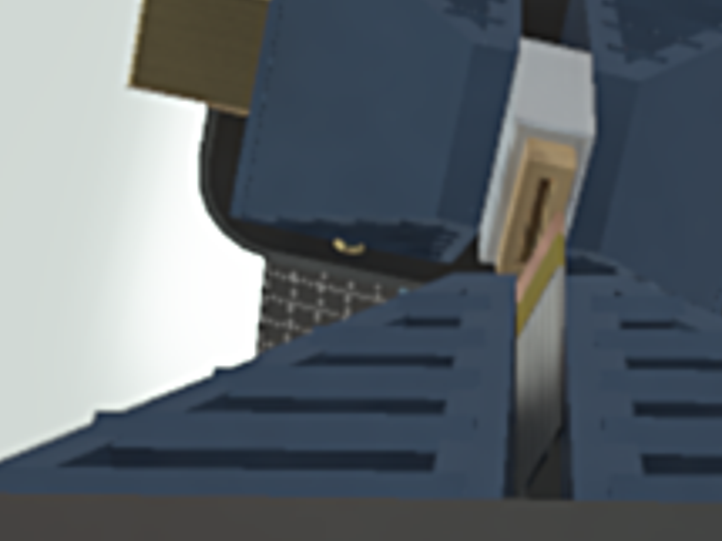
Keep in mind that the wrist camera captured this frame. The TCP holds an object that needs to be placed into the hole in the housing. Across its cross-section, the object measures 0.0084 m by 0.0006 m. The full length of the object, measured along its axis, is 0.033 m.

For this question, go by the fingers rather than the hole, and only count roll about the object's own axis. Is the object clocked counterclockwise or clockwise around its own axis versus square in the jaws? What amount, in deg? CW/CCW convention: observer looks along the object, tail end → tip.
Clockwise, 25 deg
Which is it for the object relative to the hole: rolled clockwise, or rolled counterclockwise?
Clockwise
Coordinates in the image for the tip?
(539, 251)
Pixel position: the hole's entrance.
(535, 224)
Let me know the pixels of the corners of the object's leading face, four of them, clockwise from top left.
(557, 210), (564, 213), (521, 291), (514, 288)
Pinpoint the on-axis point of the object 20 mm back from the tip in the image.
(537, 371)
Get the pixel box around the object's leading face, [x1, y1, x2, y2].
[514, 210, 564, 291]
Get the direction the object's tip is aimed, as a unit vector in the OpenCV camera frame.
[0.01, -0.54, 0.84]
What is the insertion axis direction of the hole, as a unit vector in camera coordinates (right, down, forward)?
[0.01, -0.54, 0.84]
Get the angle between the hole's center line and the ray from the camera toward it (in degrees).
26 deg
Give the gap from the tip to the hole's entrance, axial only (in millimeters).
9.0 mm
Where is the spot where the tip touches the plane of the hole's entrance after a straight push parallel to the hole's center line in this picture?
(539, 206)
